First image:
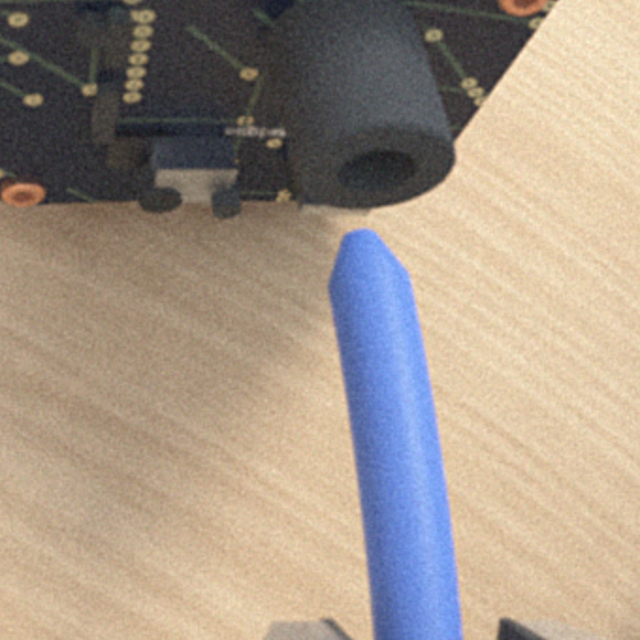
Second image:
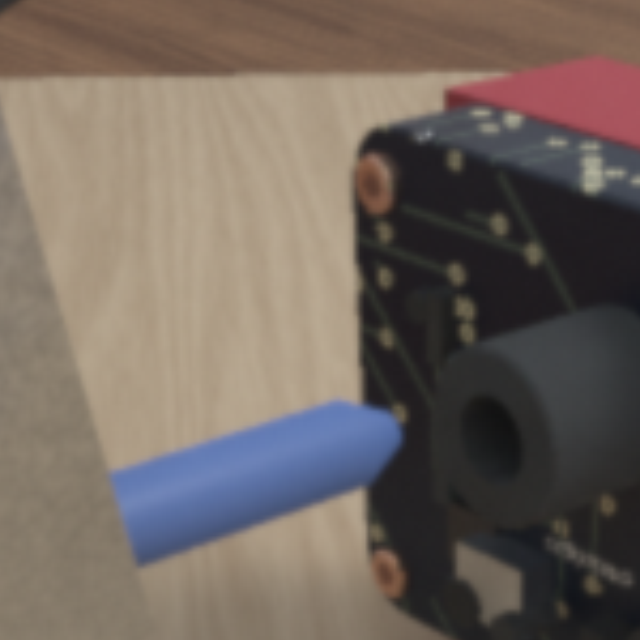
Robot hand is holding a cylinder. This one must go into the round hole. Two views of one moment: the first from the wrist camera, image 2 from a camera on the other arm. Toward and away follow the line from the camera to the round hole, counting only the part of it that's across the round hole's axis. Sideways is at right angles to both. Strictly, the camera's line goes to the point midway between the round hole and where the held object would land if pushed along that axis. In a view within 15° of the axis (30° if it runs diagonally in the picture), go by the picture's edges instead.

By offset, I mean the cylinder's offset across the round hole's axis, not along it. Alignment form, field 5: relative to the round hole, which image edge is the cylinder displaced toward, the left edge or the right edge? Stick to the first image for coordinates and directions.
Left edge

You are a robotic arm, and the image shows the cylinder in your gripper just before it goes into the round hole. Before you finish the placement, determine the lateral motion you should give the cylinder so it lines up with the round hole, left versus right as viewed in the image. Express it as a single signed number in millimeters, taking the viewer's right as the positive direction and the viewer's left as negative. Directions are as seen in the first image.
+3.1 mm

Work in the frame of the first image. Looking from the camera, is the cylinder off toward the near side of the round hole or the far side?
Near side

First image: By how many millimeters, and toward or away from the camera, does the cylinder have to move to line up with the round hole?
3.5 mm away from the camera.
